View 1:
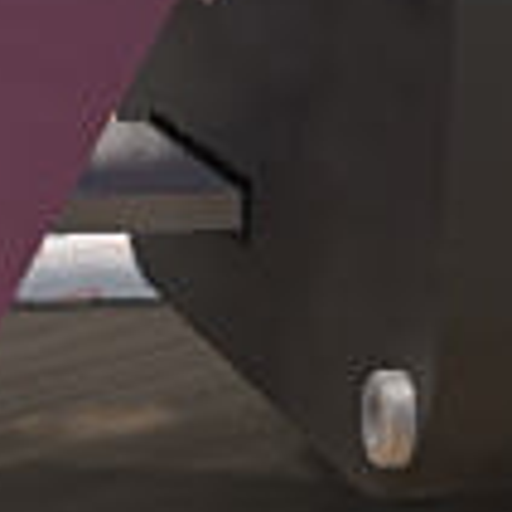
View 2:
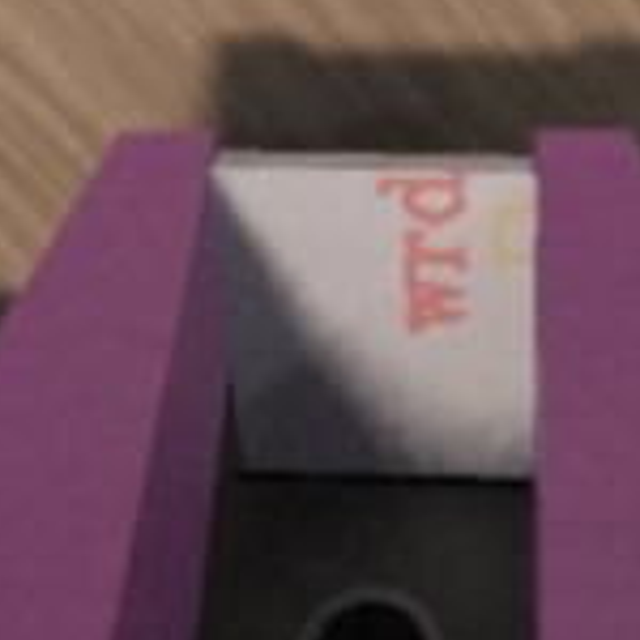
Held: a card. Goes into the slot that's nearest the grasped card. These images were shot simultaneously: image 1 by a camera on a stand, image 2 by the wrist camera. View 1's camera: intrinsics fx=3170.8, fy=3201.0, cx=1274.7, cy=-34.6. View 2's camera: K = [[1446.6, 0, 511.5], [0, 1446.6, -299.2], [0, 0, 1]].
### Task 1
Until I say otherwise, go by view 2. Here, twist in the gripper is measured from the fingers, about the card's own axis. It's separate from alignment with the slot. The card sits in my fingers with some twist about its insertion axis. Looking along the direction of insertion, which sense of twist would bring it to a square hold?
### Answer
Counterclockwise
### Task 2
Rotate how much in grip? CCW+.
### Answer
+2°
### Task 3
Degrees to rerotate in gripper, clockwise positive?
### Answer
-2°
